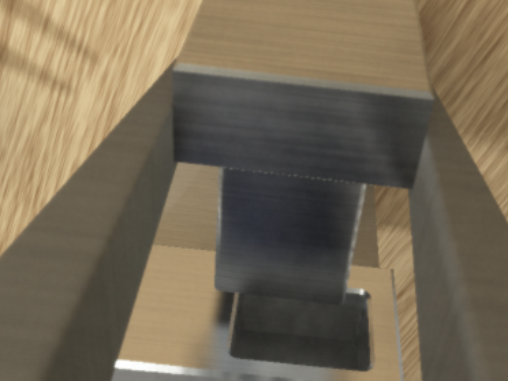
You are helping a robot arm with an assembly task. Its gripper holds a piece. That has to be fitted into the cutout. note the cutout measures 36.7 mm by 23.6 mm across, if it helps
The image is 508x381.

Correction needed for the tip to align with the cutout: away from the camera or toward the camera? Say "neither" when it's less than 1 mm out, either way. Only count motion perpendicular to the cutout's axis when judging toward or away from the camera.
toward

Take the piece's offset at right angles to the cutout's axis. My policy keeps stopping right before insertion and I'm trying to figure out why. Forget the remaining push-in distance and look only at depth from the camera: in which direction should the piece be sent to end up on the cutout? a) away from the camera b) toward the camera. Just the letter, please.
b

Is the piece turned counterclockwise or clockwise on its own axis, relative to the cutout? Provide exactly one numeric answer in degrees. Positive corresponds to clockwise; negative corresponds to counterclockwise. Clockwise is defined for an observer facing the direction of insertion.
1

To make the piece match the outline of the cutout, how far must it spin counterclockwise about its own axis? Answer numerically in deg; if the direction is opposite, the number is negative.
1

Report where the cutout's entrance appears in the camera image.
[302, 321]

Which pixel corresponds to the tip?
[282, 265]

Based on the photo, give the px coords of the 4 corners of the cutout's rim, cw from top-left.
[240, 279], [367, 292], [371, 368], [229, 353]

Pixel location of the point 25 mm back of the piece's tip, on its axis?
[289, 200]

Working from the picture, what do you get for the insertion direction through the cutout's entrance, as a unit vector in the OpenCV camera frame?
[-0.09, 0.85, 0.52]

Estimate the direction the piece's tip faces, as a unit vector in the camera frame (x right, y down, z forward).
[-0.09, 0.85, 0.52]

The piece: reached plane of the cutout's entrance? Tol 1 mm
no

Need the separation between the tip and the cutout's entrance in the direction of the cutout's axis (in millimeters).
7.6 mm

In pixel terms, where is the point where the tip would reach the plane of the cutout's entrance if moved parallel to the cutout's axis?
[280, 283]
